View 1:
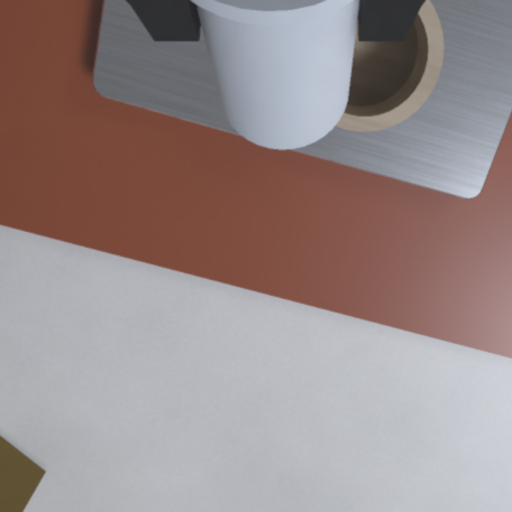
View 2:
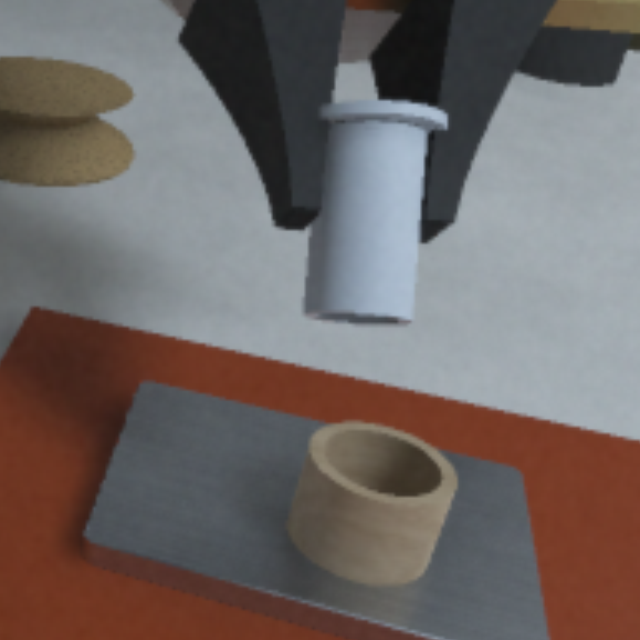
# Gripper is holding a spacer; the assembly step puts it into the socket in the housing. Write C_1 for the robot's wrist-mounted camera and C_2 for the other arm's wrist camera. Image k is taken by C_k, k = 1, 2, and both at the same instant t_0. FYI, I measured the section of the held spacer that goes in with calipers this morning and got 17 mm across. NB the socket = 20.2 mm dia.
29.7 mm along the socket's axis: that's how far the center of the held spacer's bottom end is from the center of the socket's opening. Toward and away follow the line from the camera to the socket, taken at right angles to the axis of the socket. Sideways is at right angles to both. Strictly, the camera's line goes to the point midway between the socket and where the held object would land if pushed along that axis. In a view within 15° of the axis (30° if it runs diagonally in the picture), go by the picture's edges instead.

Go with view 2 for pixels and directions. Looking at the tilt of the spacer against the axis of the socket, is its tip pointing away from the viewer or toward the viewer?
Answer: Toward

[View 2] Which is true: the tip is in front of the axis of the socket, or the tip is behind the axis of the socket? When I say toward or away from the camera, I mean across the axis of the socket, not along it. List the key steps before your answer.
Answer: Tip at (356, 318), socket at (382, 461)
Gap along the axis ≈ 29.7 mm
Pushed straight in, it lands at (314, 462)
Its miss has a component of 20.5 px toward the viewer
Scale that way ≈ 2.95 px/mm
Offset = 20.5 / 2.95 = 6.9 mm
Answer: In front

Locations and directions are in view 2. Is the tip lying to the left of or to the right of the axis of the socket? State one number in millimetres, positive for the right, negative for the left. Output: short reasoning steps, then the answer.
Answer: Tip at (356, 318), socket at (382, 461)
Gap along the axis ≈ 29.7 mm
Pushed straight in, it lands at (314, 462)
Its miss has a component of 64.7 px to the left
Scale that way ≈ 6.03 px/mm
Offset = 64.7 / 6.03 = 10.7 mm
Answer: -10.7

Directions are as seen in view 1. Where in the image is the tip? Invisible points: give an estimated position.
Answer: (283, 87)

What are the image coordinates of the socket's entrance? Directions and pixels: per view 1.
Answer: (366, 53)

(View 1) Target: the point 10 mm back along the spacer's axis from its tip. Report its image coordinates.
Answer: (281, 45)

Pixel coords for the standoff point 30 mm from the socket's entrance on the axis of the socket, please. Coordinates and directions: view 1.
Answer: (381, 69)

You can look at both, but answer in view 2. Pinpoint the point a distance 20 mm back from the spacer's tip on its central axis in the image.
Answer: (365, 200)

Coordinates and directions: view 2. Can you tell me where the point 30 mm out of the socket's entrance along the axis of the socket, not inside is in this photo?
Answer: (429, 317)

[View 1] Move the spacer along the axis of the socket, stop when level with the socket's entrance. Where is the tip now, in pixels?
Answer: (290, 68)
